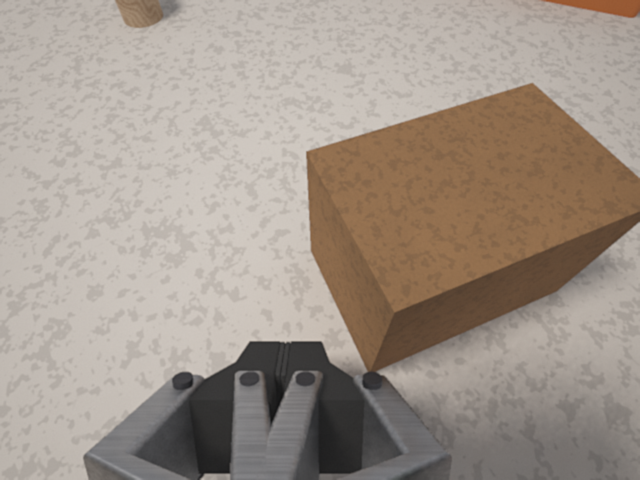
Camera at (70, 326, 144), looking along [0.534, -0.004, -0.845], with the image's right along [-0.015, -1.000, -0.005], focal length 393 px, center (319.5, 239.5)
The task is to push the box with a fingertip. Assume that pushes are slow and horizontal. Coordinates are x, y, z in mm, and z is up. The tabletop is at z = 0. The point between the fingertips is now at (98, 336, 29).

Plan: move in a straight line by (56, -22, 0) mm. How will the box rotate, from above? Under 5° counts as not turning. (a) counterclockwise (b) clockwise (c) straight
b
